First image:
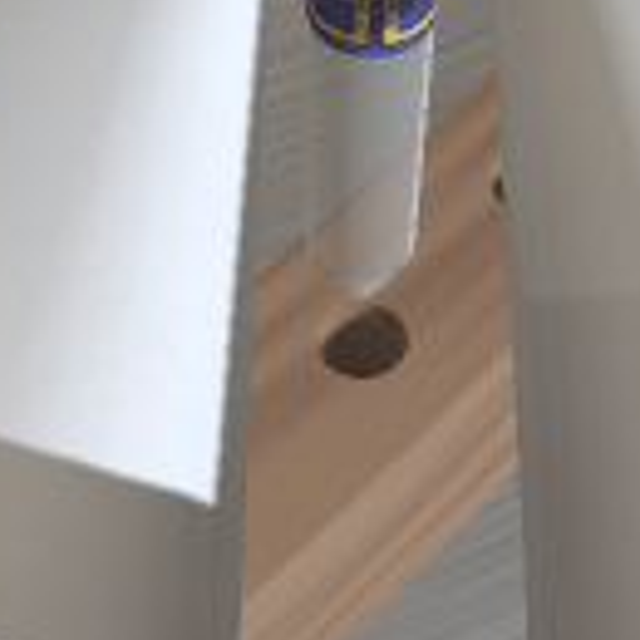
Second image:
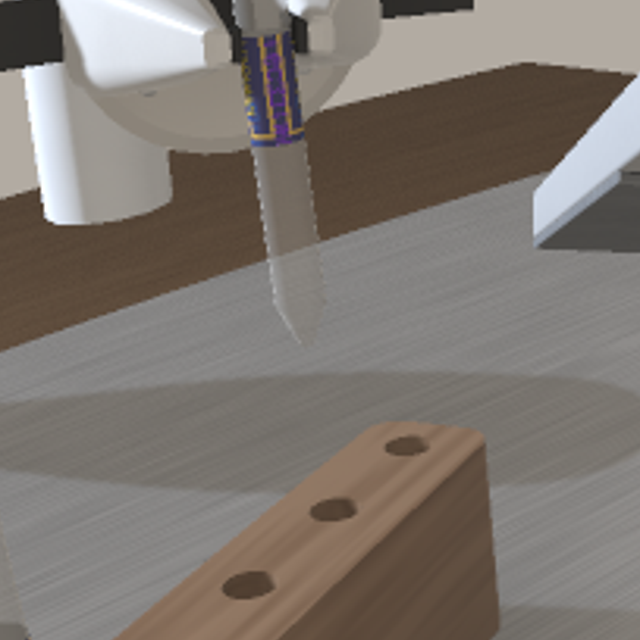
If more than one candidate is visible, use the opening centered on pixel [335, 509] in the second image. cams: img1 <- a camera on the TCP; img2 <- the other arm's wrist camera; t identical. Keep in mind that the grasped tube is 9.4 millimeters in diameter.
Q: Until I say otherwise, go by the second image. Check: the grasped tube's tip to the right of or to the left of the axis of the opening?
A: Left

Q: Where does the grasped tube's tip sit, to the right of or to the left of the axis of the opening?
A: Left

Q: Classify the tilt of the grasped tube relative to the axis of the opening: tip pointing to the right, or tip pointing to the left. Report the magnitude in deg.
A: Right, 1°

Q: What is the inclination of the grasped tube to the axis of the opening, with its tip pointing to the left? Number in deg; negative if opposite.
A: -1

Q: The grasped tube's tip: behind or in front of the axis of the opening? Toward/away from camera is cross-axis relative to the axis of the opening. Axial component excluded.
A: Behind
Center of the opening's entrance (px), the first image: [362, 340]
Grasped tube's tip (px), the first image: [358, 288]
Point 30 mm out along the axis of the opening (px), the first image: [363, 185]
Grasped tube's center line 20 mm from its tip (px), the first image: [364, 161]
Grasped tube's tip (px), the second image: [307, 345]
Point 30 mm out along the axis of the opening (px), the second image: [315, 359]
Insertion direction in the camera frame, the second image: [0.04, 0.89, 0.46]
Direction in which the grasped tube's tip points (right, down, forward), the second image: [0.07, 0.88, 0.46]
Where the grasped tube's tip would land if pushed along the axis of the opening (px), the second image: [325, 485]
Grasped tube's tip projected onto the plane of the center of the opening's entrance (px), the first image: [358, 427]
